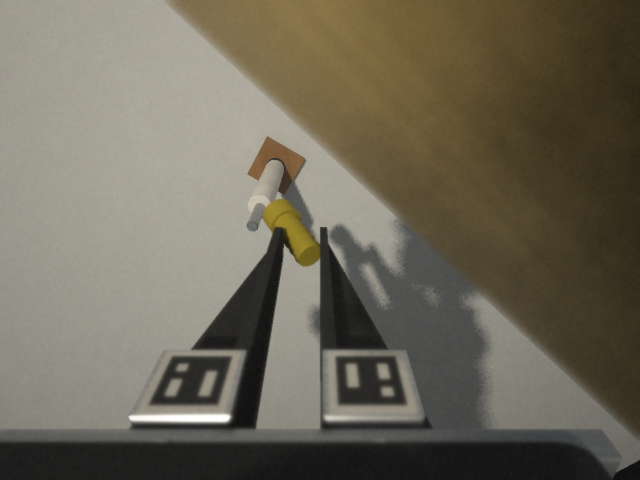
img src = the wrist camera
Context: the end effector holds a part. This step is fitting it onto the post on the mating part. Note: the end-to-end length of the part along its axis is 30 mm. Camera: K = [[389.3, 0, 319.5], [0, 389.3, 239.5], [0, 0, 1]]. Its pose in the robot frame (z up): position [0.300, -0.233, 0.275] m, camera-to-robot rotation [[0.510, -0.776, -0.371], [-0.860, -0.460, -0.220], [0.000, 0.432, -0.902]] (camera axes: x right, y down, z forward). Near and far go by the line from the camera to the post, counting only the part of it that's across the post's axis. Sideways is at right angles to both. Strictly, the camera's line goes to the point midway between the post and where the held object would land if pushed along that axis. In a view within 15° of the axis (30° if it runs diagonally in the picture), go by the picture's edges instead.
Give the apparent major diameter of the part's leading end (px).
32

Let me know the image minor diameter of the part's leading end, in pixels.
23

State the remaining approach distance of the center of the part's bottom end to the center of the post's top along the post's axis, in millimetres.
10.2 mm

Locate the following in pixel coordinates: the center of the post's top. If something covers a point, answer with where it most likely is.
(252,226)

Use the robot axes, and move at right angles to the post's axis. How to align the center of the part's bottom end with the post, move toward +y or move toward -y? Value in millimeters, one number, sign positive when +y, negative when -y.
5.6

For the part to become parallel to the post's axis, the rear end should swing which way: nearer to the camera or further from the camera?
Nearer

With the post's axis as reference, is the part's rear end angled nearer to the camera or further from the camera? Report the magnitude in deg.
6° further

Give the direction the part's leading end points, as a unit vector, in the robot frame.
[-0.02, 0.56, -0.83]

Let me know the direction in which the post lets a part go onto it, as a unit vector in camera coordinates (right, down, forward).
[0.00, -0.43, 0.90]

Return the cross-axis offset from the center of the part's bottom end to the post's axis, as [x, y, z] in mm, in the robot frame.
[-16.4, 5.6, 0.0]

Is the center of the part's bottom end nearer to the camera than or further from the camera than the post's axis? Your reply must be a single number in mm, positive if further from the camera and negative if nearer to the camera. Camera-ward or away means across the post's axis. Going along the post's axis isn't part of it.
-15.2

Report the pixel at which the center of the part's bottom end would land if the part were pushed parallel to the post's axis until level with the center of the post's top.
(279,203)

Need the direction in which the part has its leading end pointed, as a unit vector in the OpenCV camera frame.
[-0.49, -0.60, 0.63]

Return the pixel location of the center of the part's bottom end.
(277,212)

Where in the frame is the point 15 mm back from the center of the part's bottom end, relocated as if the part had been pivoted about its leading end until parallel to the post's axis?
(273,226)

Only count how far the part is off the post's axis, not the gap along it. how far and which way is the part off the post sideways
8.4 mm right

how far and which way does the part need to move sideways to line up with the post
8.4 mm left

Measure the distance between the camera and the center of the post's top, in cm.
18.3 cm

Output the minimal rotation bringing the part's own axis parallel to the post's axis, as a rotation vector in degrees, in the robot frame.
[-34, -1, 0]

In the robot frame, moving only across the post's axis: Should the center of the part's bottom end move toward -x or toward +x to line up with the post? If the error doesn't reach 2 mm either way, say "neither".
-x
